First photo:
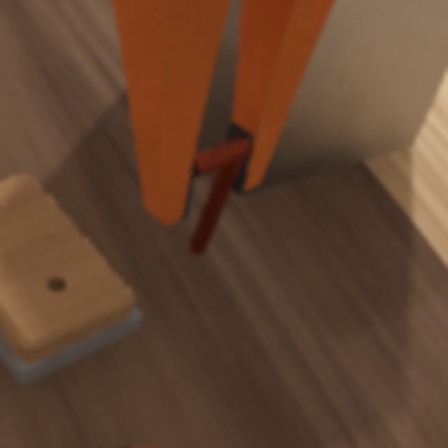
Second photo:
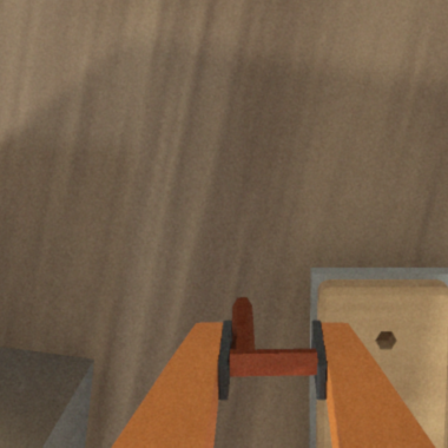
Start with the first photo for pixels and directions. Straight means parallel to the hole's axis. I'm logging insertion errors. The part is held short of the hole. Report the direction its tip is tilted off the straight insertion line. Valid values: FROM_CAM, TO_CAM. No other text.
FROM_CAM
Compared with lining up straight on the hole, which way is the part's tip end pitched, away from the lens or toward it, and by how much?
Away from the lens, 5°
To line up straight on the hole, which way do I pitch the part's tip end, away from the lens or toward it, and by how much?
Toward the lens, 5°
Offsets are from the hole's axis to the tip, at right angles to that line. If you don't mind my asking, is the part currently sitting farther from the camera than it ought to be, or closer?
farther
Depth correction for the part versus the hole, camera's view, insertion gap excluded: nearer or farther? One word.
nearer
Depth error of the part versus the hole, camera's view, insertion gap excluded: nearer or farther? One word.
farther
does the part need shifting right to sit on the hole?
no
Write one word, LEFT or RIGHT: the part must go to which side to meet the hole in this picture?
LEFT
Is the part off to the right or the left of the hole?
It's off to the right.
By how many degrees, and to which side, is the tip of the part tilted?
2° to the left
